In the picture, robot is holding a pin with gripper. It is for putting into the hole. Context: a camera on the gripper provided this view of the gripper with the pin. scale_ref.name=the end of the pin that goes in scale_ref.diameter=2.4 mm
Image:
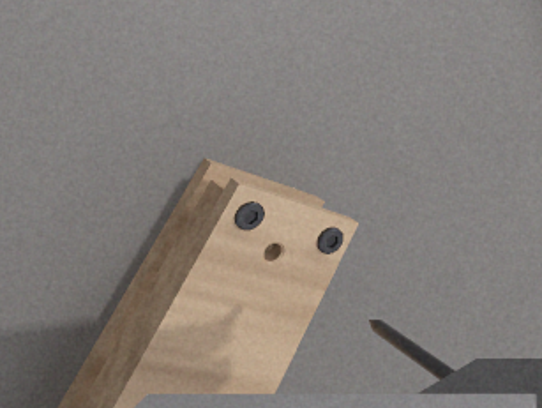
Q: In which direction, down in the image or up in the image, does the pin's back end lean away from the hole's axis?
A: up
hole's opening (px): x=273, y=253
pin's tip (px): x=369, y=320
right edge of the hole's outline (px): x=282, y=250
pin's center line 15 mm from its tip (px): x=407, y=346
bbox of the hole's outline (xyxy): [264, 244, 282, 262]
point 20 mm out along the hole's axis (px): x=307, y=282
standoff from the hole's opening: 43.9 mm
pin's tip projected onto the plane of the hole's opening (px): x=284, y=250
